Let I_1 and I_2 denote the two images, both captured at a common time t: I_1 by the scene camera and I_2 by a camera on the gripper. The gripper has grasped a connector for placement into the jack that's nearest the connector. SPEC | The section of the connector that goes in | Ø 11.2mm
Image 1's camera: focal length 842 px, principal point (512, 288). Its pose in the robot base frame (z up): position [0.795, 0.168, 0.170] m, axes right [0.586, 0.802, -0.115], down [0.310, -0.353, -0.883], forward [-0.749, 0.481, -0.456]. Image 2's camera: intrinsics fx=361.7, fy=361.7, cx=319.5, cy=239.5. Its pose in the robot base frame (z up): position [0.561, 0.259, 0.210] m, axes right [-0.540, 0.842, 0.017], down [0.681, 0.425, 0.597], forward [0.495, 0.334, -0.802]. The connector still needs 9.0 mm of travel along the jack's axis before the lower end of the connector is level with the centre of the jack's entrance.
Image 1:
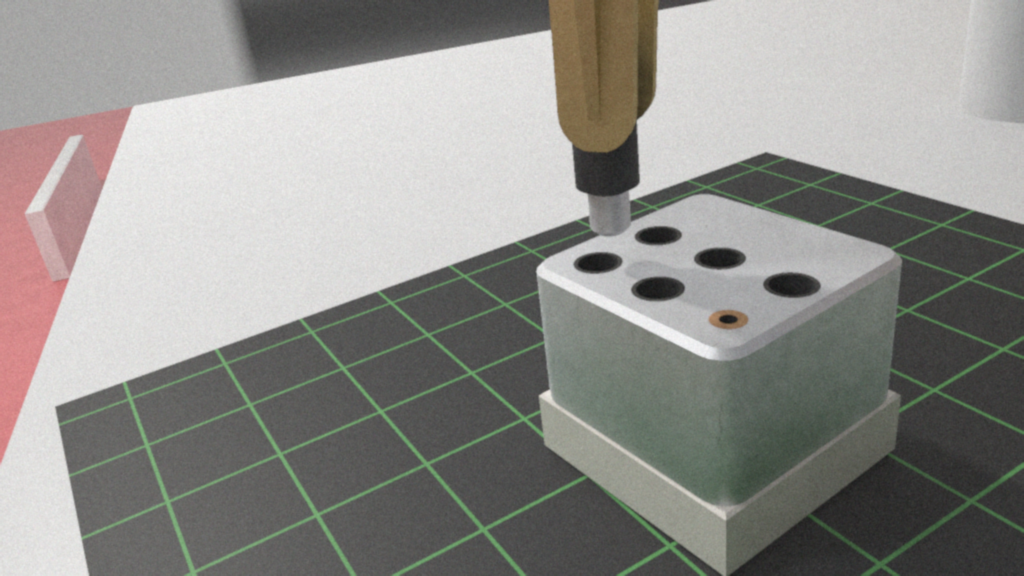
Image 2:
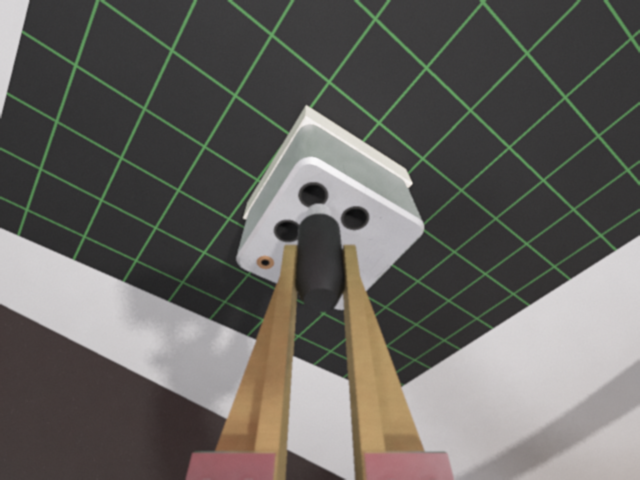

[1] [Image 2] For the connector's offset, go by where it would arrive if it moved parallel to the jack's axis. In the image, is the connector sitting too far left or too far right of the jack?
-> Right
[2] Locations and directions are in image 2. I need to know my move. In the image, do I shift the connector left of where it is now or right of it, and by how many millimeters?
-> Left of it, 2.3 mm
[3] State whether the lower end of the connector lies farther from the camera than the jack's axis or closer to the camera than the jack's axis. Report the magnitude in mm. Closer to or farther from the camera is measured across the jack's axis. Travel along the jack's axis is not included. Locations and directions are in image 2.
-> Farther, 3.7 mm
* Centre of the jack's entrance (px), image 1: (597, 262)
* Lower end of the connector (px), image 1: (610, 230)
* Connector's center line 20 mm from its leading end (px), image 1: (606, 161)
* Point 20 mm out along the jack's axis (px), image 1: (592, 196)
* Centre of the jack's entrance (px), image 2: (313, 195)
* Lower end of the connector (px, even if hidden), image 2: (318, 212)
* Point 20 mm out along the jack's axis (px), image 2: (313, 219)
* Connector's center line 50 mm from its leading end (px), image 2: (320, 293)
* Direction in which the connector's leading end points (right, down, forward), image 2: [-0.02, -0.60, 0.80]
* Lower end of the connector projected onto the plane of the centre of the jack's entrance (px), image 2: (318, 202)
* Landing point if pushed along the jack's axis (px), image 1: (612, 259)
